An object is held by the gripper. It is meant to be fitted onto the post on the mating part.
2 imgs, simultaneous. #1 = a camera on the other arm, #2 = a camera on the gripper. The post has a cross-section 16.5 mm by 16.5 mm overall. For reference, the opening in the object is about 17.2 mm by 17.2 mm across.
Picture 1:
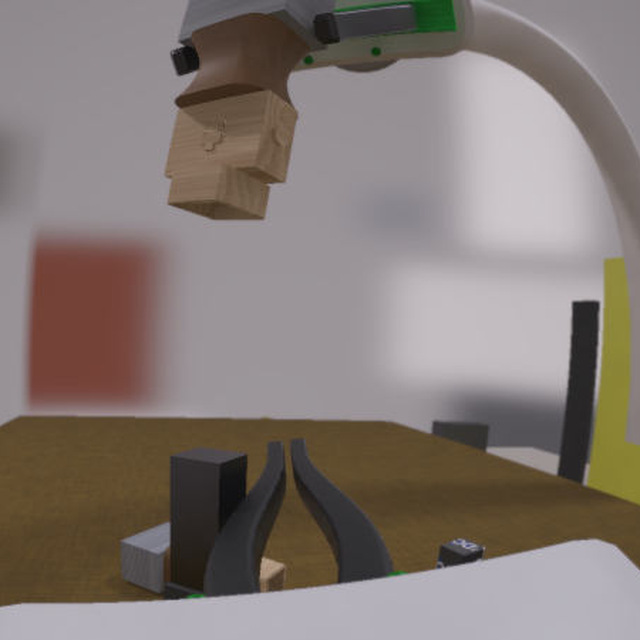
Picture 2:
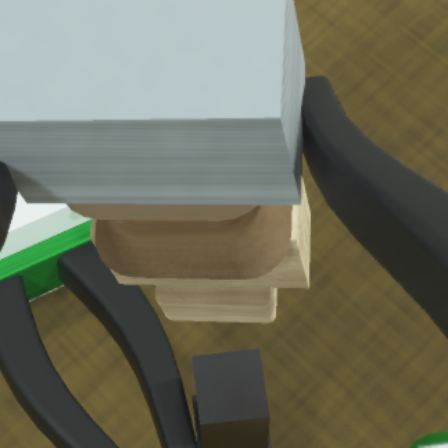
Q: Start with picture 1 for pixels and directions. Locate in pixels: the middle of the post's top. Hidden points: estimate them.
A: (209, 454)
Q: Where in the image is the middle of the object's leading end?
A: (215, 211)
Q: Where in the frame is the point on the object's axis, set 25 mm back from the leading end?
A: (231, 131)
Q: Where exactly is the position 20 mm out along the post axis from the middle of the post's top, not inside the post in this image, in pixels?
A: (211, 385)
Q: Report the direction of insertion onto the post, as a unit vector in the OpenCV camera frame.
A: [-0.05, 0.99, 0.15]
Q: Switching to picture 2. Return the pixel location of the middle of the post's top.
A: (230, 386)
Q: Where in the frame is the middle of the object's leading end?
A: (223, 269)
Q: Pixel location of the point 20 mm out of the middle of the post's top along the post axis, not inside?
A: (229, 361)
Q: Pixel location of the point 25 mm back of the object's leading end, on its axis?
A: (201, 217)
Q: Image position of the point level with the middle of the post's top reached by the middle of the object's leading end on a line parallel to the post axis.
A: (228, 374)
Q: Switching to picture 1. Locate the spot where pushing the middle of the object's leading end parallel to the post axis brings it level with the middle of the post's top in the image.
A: (204, 456)
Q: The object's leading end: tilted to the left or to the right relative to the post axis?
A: left
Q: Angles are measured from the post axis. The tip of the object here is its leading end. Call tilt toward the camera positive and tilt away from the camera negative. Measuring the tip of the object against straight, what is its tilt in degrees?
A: -4.4°
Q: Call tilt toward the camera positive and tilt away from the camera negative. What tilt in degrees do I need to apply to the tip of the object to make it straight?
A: +4.4°
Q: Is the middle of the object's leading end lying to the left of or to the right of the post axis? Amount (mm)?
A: left, 1.4 mm
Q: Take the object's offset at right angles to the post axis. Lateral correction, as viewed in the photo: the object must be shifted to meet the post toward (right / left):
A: Right
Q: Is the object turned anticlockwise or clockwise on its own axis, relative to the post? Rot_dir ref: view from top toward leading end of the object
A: clockwise
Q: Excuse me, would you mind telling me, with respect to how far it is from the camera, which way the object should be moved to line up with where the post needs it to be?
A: Farther from the camera
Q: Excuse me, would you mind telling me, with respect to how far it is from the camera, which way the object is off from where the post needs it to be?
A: Too near the camera
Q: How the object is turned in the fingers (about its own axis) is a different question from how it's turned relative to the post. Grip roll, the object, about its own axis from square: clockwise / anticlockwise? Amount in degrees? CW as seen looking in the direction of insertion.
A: clockwise, 11.0 degrees
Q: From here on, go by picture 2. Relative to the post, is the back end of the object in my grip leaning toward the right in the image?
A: No
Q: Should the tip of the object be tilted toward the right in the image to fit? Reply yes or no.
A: no
